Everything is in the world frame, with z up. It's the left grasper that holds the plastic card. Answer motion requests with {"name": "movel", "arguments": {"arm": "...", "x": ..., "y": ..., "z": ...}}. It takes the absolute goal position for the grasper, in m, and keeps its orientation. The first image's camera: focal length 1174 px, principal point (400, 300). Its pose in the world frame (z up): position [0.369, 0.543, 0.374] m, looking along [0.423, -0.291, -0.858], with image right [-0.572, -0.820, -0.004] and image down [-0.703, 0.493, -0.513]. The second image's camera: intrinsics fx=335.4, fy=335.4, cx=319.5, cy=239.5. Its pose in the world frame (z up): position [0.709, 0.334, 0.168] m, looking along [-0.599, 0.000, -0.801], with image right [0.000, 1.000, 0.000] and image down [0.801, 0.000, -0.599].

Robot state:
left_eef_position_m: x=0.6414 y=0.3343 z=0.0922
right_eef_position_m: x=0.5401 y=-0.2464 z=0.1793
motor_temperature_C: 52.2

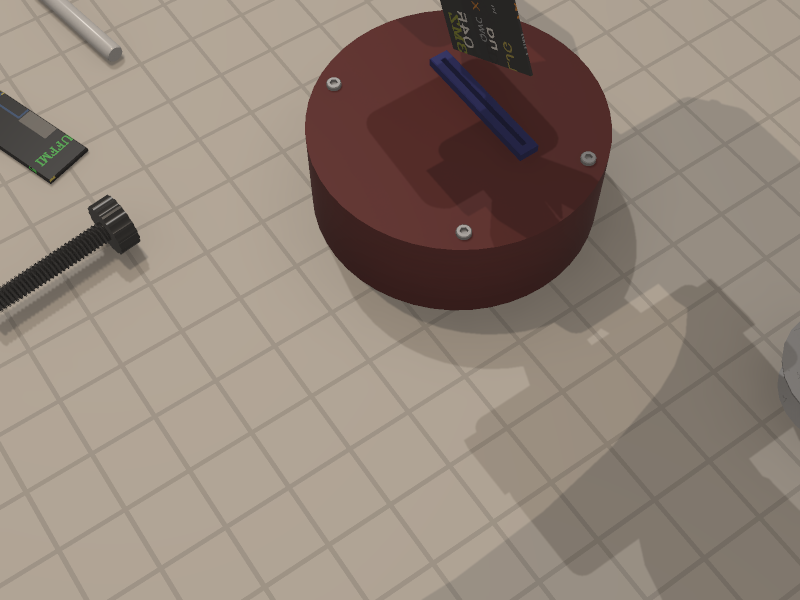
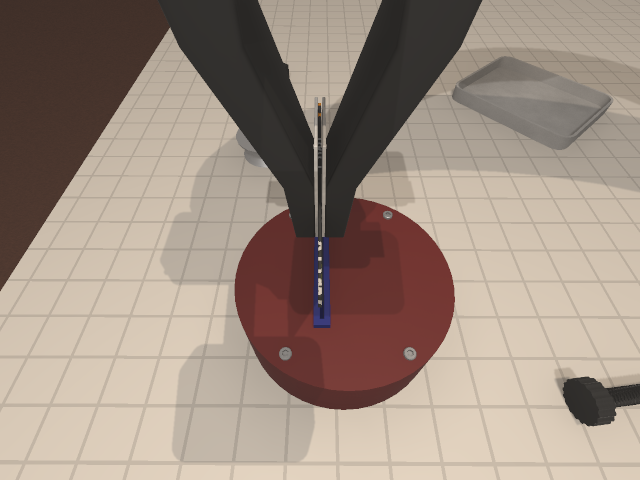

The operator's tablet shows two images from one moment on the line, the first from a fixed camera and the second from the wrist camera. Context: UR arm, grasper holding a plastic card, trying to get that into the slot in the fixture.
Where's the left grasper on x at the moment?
0.6414 m
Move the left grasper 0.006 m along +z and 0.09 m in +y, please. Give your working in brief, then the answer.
Now at x=0.6414 y=0.3343 z=0.0922
Move by x=0.0000 y=0.0900 z=0.0060
x: 0.6414 + 0.0000 = 0.6414
y: 0.3343 + 0.0900 = 0.4243
z: 0.0922 + 0.0060 = 0.0982
=> {"name": "movel", "arguments": {"arm": "left", "x": 0.6414, "y": 0.4243, "z": 0.0982}}
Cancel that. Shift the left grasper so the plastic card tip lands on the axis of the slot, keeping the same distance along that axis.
{"name": "movel", "arguments": {"arm": "left", "x": 0.6444, "y": 0.3345, "z": 0.0922}}
